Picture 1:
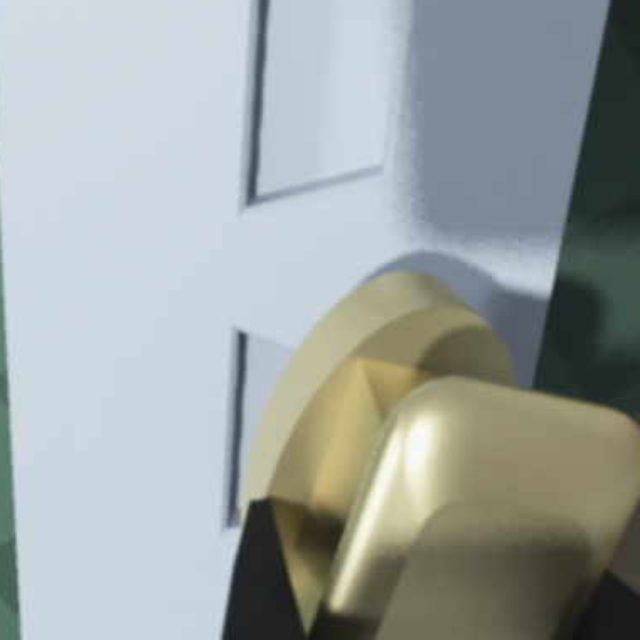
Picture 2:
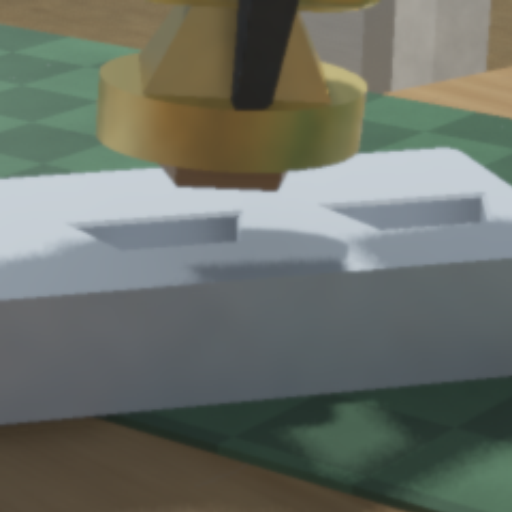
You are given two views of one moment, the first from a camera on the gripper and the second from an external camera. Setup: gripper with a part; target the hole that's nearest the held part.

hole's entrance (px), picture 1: (291, 442)
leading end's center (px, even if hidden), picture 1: (344, 432)
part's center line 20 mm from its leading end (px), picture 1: (377, 501)
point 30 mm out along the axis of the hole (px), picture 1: (284, 543)
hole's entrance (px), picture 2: (167, 230)
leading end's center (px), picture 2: (224, 173)
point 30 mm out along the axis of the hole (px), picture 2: (168, 98)
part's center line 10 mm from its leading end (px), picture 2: (228, 131)
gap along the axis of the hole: 15 mm
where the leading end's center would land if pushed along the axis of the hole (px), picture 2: (223, 237)
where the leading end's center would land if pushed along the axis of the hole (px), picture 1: (343, 391)

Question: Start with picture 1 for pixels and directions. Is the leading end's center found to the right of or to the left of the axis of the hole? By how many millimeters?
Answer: 9 mm right

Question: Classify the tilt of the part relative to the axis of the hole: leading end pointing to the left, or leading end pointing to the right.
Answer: left

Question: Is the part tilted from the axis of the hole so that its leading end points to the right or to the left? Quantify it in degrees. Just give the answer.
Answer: 11 degrees left

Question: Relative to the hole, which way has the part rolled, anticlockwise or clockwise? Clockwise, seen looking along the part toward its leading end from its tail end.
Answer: clockwise

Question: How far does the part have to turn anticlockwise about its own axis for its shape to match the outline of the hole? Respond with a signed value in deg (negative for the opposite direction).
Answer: 12

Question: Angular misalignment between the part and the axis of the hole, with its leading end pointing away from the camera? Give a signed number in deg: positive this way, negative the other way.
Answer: 0

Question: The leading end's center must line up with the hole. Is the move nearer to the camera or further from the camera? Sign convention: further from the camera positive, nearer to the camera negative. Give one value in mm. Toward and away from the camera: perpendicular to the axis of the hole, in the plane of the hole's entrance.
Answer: 10

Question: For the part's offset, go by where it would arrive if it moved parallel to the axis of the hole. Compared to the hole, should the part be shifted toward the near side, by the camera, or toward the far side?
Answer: Toward the far side, 10 mm.

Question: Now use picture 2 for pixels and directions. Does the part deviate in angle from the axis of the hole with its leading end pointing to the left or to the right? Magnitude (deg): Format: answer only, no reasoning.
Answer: 4 degrees left

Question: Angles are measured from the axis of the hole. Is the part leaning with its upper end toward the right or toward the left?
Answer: Its upper end is leaning toward the right.
